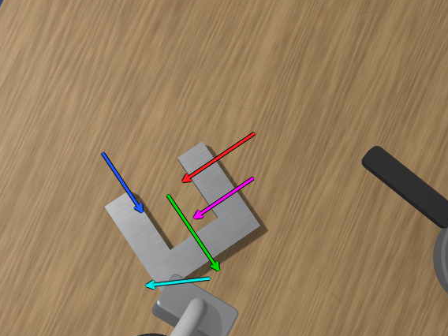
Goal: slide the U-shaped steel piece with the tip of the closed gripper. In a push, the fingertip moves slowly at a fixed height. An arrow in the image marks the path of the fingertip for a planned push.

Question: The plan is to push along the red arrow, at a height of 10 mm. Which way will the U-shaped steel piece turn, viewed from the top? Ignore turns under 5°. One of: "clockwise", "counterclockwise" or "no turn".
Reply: counterclockwise
